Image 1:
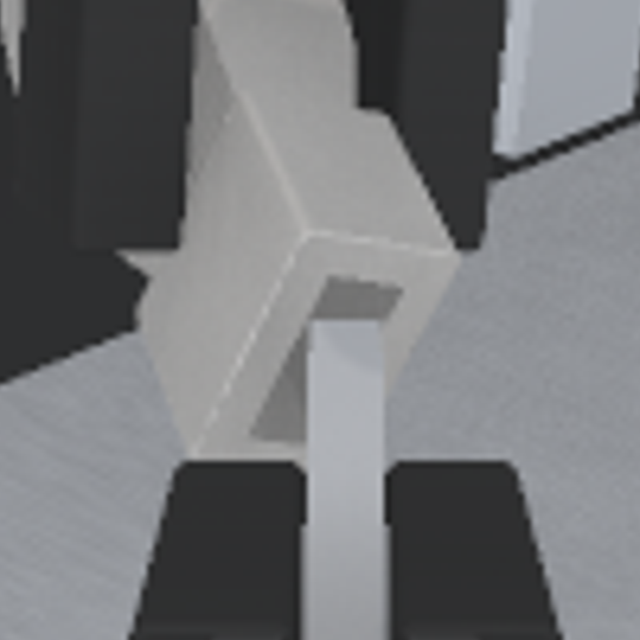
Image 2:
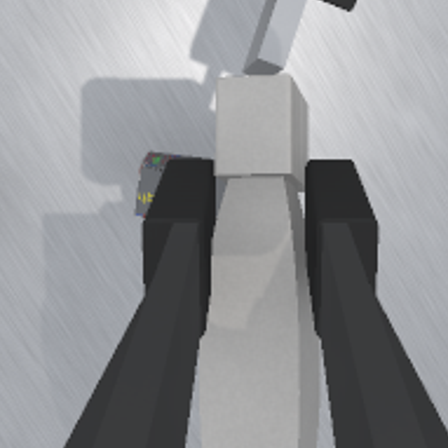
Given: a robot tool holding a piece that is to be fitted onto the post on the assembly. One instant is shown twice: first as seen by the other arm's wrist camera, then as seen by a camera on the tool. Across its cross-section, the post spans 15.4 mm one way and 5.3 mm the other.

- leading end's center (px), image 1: (324, 364)
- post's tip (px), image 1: (345, 399)
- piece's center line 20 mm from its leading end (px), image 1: (254, 204)
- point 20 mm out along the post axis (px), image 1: (345, 246)
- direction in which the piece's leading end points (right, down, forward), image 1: [0.29, 0.70, -0.65]
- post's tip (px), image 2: (262, 70)
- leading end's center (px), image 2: (264, 91)
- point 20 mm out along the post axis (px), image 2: (229, 168)
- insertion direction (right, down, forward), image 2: [0.30, -0.94, 0.13]
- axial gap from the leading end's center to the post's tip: 3.8 mm
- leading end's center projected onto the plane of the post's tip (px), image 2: (270, 73)
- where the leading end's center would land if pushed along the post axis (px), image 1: (323, 395)

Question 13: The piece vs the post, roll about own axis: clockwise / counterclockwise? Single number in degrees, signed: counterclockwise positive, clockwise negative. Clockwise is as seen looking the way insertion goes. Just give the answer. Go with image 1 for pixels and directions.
24

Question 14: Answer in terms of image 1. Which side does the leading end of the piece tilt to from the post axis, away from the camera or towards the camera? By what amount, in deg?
5° away

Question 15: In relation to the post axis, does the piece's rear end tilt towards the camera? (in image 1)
yes

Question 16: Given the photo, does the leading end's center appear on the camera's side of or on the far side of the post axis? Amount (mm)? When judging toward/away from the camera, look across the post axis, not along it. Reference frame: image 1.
0.4 mm to the camera's side

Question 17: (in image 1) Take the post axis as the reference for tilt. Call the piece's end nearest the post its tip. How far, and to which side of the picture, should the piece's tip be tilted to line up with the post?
17° to the left

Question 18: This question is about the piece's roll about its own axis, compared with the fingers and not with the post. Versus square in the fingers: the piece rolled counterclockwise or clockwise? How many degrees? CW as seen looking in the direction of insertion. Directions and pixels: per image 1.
11° counterclockwise

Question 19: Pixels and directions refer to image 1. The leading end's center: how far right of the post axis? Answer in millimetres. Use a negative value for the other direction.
-1.6

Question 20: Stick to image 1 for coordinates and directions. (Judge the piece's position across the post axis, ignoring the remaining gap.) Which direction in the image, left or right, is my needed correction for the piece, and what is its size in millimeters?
Right, 1.6 mm

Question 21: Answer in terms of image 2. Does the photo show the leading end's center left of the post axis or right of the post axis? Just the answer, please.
right

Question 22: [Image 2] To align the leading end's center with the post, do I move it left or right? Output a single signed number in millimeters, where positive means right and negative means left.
-1.7
